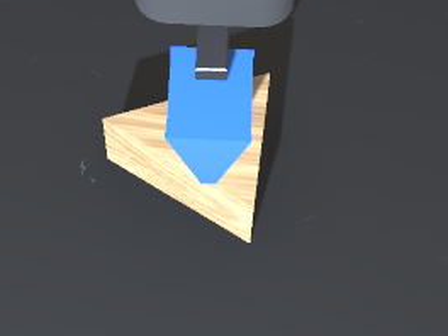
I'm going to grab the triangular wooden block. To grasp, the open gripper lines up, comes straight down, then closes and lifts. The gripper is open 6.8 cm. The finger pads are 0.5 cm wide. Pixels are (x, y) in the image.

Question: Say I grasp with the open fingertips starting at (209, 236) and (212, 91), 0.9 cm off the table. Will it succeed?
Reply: Yes
